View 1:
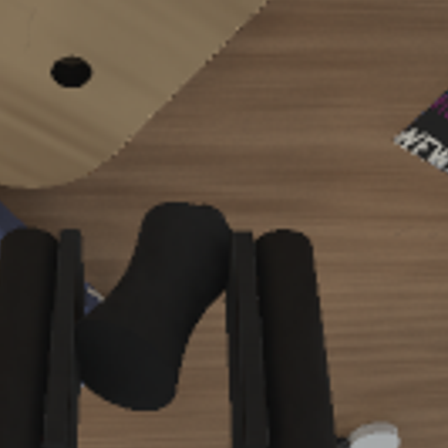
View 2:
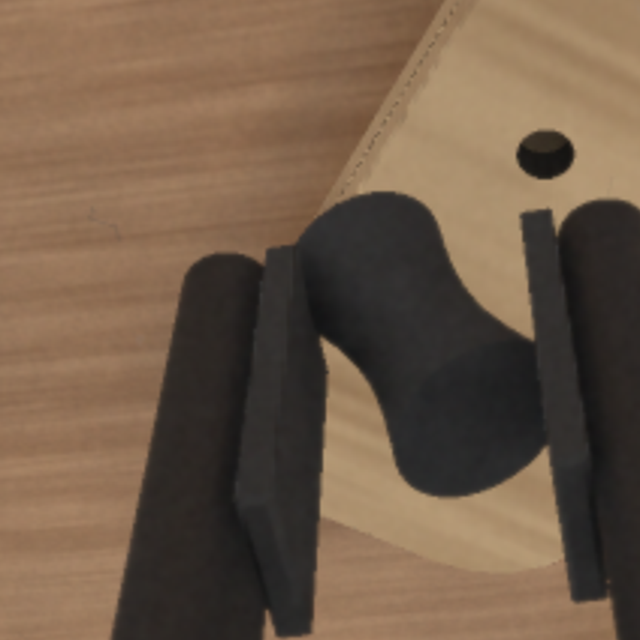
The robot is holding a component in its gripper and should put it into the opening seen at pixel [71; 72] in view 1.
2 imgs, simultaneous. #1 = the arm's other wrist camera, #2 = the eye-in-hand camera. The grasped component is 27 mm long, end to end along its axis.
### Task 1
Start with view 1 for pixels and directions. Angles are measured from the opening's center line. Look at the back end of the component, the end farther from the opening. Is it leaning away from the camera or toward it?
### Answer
Toward it
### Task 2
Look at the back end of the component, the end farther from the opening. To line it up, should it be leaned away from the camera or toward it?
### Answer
Away
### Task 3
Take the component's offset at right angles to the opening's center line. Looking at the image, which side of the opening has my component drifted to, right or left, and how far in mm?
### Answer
Right, 17.0 mm
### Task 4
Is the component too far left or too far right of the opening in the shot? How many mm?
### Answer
Right, 17.0 mm
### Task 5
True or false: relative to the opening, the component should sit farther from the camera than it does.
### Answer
False
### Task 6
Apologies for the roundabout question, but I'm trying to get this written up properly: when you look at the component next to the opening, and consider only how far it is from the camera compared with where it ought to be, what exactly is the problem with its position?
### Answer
It's too far from the camera
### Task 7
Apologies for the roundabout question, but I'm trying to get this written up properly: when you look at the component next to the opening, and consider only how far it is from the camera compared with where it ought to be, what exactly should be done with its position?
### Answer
Move it closer to the camera
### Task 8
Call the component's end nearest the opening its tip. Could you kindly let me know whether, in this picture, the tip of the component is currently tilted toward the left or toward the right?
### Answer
The tip is tilted toward the right.
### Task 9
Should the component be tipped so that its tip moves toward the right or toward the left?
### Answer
Its tip should move toward the left.
